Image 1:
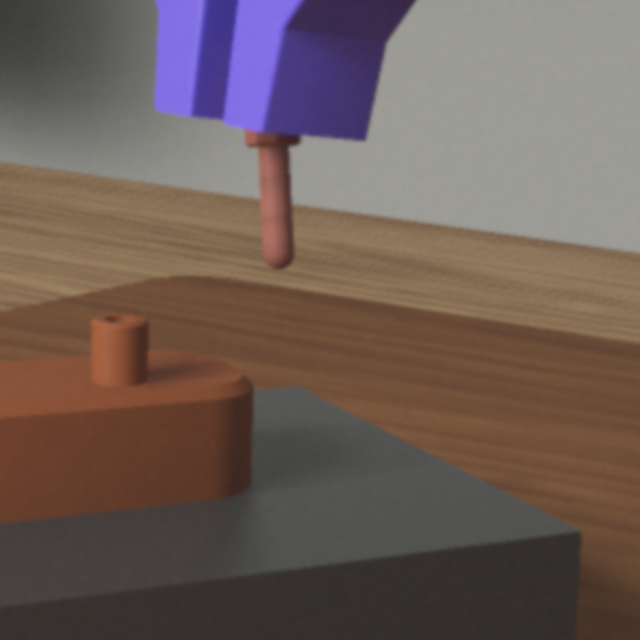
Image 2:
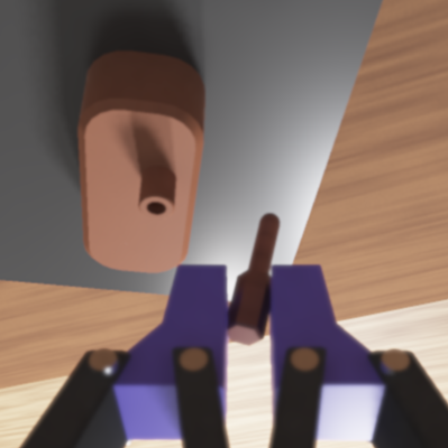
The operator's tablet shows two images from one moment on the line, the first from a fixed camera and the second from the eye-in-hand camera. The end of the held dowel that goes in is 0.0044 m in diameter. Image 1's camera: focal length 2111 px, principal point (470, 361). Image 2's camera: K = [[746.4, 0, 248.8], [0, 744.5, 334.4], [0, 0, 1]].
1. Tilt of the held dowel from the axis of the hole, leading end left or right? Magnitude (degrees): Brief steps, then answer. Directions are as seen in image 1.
Leading end at (279, 269)
10 mm back along its center line: (276, 198)
If it were straight, that would be at (281, 199)
The difference has a component of 5.0 px left
At about 7.15 px/mm, that's 5.0 / 7.15 = 0.7 mm
Its back end leans asin(0.7 / 10) = 4° that way, so its leading end points right
=> 4 degrees right
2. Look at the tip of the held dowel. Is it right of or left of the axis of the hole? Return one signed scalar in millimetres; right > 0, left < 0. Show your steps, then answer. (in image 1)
Leading end at (279, 269), hole at (120, 319)
Gap along the axis ≈ 11.1 mm
Pushed straight in, it lands at (277, 346)
Its miss has a component of 157.6 px right
Scale that way ≈ 6.94 px/mm
Offset = 157.6 / 6.94 = 22.7 mm
=> 22.7
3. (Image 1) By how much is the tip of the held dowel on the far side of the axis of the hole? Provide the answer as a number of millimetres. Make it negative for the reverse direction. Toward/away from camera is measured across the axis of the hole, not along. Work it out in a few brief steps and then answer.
Image 1: leading end at (279, 269), hole at (120, 319)
Image 2: leading end at (271, 215), hole at (156, 208)
Let g be the gap along the axis, d the offset away from image 1's camera, and s the offset to the right in image 1
s ≈ 22.7 mm
In image 1 it looks 7.3 mm out along the axis: 0.98 g + 0.2 d - 0.01 s = 7.3
In image 2 it looks 24.2 mm across the axis (right is positive): -0.92 d + 0.39 s = 24.2
Solving: g = 11.1 mm, d = -16.7 mm
=> -16.7
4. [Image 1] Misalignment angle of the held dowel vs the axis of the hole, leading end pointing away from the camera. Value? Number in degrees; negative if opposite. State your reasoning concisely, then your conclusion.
If it were straight, the held dowel would be seen about 80° from end-on
It's seen about 90° from end-on
Its back end leans 90 - 80 = 10° away from the camera, so its leading end points towards the camera
=> -10
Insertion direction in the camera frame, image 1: [-0.05, 0.97, 0.22]
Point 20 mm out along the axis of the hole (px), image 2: (150, 278)
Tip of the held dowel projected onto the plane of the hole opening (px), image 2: (270, 176)
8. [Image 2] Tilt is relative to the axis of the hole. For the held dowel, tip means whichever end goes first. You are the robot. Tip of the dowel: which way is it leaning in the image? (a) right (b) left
a
